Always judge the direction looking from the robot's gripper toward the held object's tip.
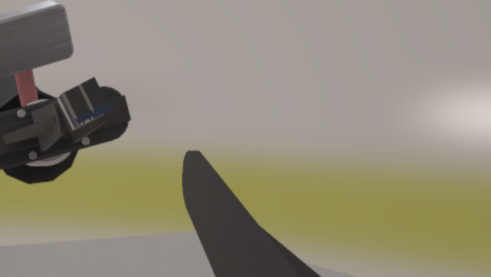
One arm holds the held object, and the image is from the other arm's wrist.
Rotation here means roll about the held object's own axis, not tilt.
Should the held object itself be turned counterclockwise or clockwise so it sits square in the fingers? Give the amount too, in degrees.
Counterclockwise, 11.8°
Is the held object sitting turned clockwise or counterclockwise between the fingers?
Clockwise
